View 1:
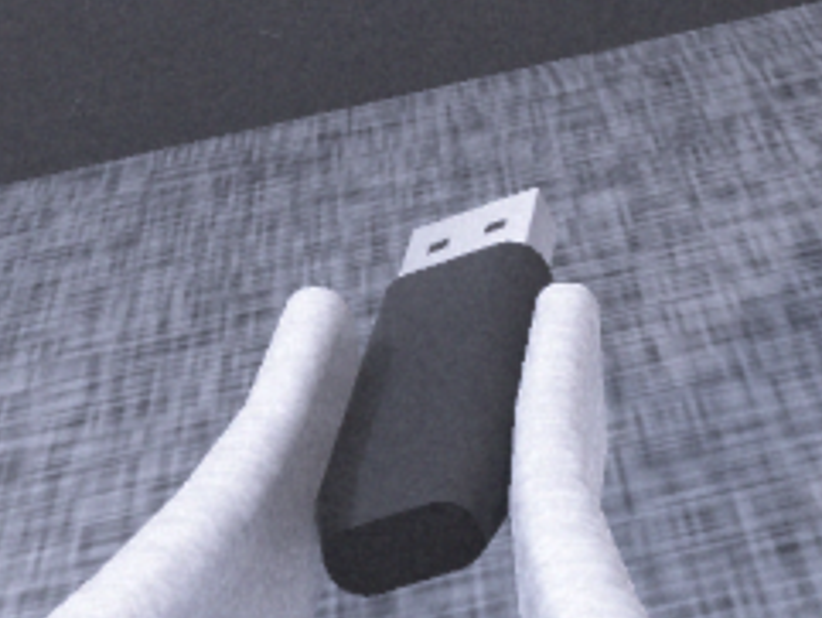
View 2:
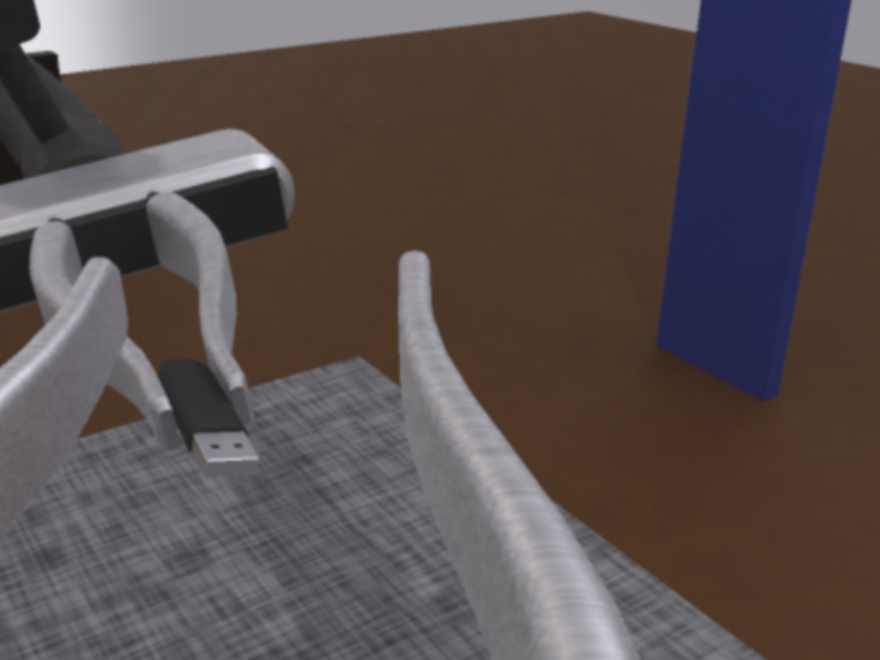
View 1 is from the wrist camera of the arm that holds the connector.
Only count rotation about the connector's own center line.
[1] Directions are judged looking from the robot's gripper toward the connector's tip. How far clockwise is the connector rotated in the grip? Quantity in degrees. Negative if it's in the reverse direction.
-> -19
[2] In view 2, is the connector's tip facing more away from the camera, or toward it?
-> Toward
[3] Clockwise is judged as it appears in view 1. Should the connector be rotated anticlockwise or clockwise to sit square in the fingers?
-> Clockwise
